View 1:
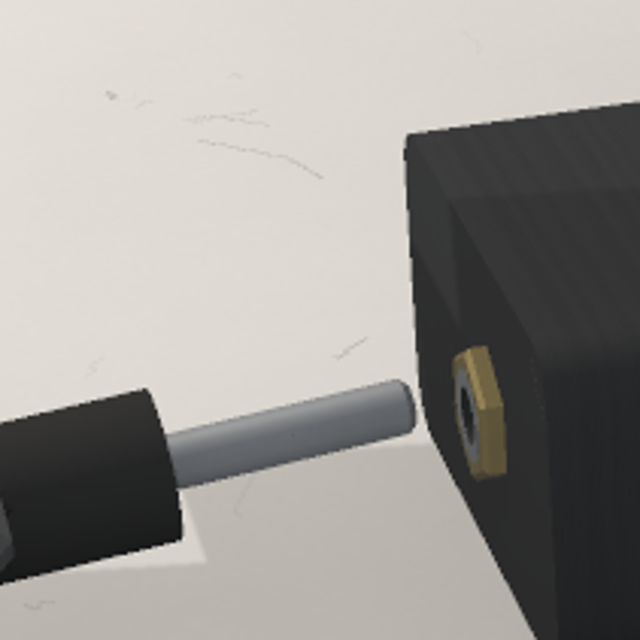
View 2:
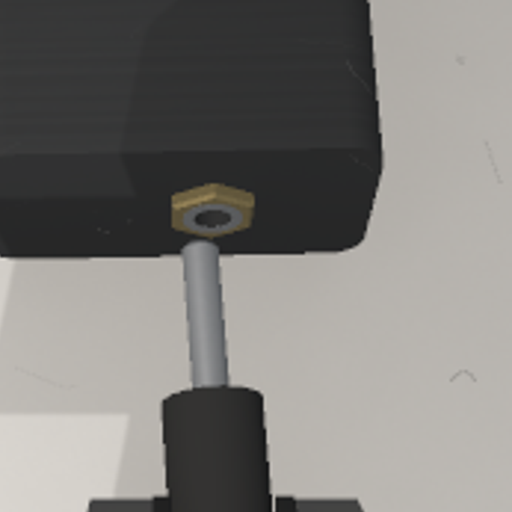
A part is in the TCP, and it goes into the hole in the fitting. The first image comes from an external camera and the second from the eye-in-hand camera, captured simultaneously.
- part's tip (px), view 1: (411, 404)
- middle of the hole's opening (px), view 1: (468, 415)
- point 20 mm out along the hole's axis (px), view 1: (187, 459)
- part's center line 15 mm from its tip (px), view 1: (204, 454)
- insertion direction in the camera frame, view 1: [0.97, -0.13, 0.23]
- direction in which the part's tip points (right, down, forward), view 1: [0.95, -0.21, 0.23]
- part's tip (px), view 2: (199, 245)
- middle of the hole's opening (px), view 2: (212, 218)
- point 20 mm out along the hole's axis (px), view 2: (220, 385)
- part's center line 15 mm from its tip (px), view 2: (209, 374)
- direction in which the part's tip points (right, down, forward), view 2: [-0.06, -0.94, 0.33]
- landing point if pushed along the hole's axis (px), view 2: (198, 215)
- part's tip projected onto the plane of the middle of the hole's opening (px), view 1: (462, 396)
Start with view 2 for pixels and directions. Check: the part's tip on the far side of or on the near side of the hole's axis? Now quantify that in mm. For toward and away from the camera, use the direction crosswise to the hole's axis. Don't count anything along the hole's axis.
near side, 0.9 mm
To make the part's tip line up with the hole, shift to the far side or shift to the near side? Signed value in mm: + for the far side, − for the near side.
0.9
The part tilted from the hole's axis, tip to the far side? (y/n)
no
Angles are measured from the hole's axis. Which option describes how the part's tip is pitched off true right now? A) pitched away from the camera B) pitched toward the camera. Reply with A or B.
B
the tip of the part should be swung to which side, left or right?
right
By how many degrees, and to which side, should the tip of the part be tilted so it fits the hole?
2° to the right
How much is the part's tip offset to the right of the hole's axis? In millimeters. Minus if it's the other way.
-1.5
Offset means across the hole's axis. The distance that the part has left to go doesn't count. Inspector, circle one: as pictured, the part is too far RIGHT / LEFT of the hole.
Left
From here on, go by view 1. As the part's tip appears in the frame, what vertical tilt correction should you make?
Tip tilted down
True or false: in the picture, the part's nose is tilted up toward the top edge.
True
